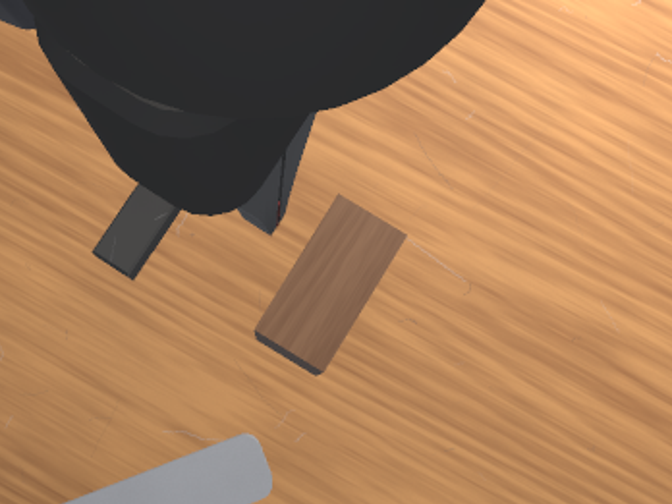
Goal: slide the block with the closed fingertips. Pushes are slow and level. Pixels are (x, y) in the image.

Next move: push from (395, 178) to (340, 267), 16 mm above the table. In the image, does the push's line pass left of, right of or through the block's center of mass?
Through it

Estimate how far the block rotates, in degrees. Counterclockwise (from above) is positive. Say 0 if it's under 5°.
0
